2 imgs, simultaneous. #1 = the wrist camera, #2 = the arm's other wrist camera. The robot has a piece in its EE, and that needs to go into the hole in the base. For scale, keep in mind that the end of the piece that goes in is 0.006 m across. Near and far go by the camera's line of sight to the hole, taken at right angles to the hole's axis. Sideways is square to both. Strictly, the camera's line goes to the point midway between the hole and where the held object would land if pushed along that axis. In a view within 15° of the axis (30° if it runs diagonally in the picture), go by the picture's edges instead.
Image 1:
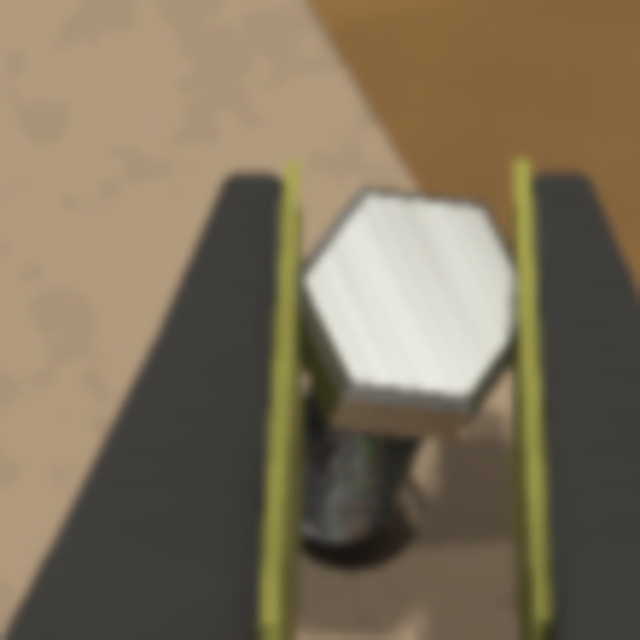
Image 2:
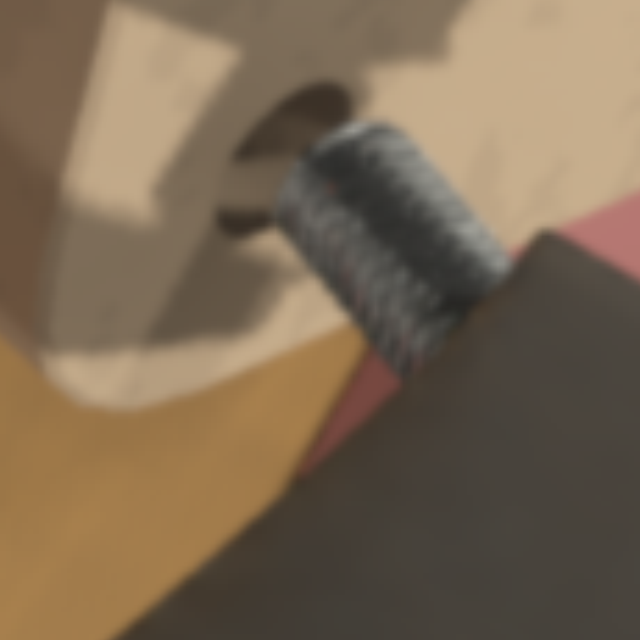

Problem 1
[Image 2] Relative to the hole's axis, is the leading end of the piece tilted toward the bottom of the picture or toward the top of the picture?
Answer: Up
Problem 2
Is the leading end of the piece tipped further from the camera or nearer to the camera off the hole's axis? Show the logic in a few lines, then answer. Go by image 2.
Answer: If it were straight, the piece would be seen about 62° from end-on
It's seen about 53° from end-on
Its tail end leans 62 - 53 = 9° nearer to the camera, so its leading end points further from the camera
Answer: Further
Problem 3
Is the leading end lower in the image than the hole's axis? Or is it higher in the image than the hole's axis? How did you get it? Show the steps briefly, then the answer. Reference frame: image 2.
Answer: Leading end at (341, 179), hole at (284, 160)
Gap along the axis ≈ 2.4 mm
Pushed straight in, it lands at (295, 142)
Its miss has a component of 20.9 px toward the top of the picture
Scale that way ≈ 27.55 px/mm
Offset = 20.9 / 27.55 = 0.8 mm
Answer: Higher
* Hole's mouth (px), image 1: (351, 507)
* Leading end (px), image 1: (335, 483)
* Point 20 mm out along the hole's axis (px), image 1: (359, 289)
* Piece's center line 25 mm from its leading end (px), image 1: (410, 311)
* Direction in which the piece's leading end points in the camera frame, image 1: [-0.14, 0.30, 0.94]
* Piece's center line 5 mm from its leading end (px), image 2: (412, 266)
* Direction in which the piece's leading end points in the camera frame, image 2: [-0.54, -0.61, 0.58]
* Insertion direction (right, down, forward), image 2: [-0.71, -0.55, 0.43]
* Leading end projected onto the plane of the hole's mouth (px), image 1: (334, 507)
